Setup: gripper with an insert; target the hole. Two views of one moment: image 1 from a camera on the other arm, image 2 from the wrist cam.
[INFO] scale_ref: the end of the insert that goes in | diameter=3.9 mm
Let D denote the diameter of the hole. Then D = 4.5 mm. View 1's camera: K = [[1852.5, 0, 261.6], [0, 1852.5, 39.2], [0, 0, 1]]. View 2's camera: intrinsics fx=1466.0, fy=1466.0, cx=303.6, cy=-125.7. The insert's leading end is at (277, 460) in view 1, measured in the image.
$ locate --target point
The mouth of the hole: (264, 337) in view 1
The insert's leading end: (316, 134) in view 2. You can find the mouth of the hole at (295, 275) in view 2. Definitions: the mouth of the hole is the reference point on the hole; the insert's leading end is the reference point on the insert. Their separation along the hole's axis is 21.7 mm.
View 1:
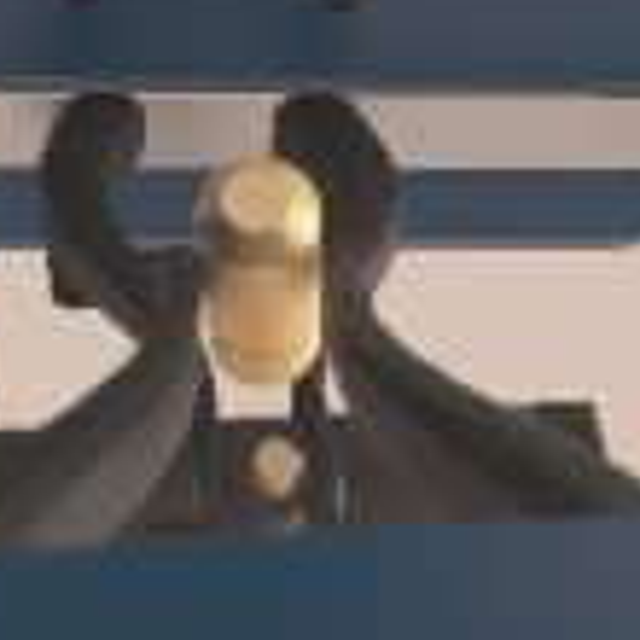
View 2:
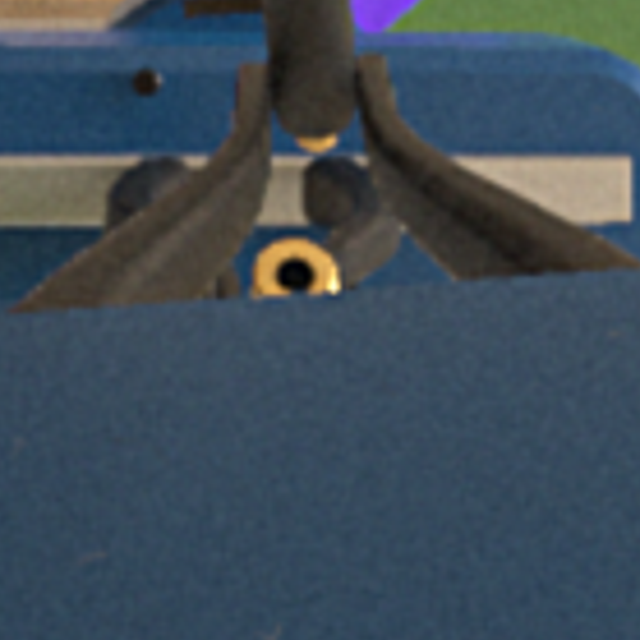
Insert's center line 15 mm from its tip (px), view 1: (260, 513)
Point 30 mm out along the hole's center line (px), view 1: (271, 465)
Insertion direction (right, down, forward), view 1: [-0.02, -0.54, -0.84]
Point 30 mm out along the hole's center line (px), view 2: (319, 105)
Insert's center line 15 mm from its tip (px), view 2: (309, 38)
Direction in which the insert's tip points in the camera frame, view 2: [0.05, 0.69, 0.72]
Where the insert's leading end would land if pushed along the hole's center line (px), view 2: (299, 253)
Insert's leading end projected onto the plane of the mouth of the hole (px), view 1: (273, 366)
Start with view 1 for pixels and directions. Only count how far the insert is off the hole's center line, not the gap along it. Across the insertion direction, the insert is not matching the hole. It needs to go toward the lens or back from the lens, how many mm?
Back from the lens, 3 mm.
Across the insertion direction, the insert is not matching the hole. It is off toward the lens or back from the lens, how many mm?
Toward the lens, 3 mm.
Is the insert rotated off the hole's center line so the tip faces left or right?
Right
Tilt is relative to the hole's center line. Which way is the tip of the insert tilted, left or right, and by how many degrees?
Right, 7 degrees
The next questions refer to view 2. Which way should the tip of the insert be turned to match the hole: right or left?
Left
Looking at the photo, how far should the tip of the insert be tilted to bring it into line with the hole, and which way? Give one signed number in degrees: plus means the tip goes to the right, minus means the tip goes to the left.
-7°
